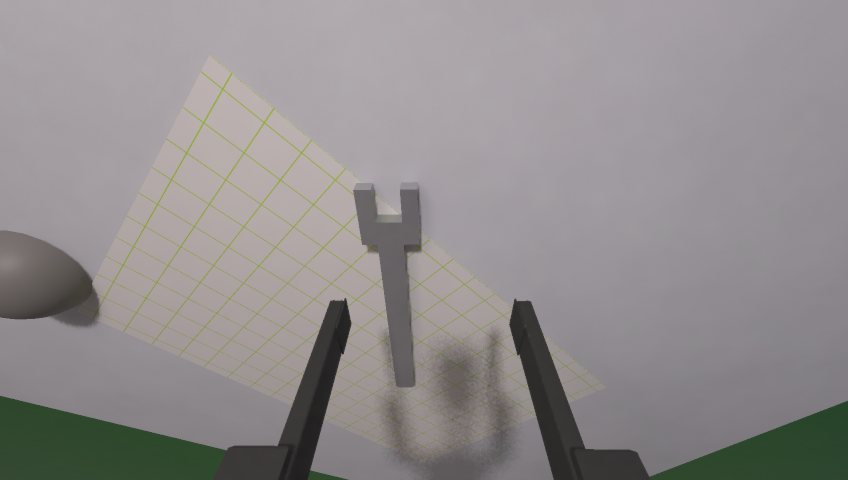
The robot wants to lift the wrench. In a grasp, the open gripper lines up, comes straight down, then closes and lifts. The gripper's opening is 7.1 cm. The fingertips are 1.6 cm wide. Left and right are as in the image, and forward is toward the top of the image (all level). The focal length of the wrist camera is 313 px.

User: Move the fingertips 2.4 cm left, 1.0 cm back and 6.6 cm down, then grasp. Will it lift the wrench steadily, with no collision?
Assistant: Yes

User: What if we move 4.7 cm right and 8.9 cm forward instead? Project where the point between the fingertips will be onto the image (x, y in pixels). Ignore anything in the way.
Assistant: (604, 87)

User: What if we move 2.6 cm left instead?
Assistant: (371, 310)

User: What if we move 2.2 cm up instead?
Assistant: (430, 355)
